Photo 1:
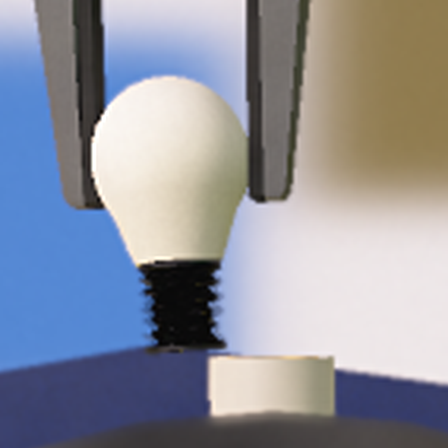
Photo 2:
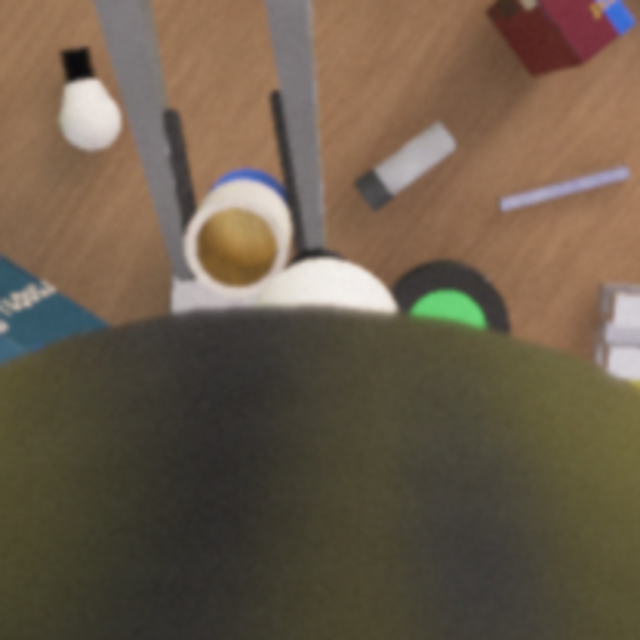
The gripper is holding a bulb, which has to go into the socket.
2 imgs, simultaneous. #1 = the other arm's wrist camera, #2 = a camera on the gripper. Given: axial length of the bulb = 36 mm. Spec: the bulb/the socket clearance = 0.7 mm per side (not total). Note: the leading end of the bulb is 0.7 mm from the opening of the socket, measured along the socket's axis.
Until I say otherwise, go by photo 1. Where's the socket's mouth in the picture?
[272, 356]

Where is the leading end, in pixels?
[186, 351]

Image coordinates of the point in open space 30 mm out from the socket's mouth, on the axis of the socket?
[269, 118]

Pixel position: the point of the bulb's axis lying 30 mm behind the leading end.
[168, 127]

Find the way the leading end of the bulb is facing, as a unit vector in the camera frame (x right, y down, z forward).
[0.07, 0.99, 0.12]

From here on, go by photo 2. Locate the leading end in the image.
[317, 281]

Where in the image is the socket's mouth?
[236, 248]

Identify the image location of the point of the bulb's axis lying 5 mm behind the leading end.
[318, 291]

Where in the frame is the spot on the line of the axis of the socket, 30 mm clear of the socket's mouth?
[214, 310]

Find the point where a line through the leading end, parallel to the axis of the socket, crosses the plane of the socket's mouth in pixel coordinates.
[317, 280]

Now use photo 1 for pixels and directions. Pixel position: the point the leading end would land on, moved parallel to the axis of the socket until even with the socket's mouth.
[186, 356]

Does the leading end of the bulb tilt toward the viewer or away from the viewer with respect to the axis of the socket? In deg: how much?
Toward, 0.9°

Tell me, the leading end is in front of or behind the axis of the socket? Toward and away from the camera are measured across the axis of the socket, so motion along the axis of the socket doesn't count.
Behind

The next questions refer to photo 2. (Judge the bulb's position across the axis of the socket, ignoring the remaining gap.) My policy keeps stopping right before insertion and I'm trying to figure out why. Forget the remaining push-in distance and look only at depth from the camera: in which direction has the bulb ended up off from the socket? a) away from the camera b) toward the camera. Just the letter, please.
a

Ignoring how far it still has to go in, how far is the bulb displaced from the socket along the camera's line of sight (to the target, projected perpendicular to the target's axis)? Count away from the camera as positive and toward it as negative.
+2.5 mm
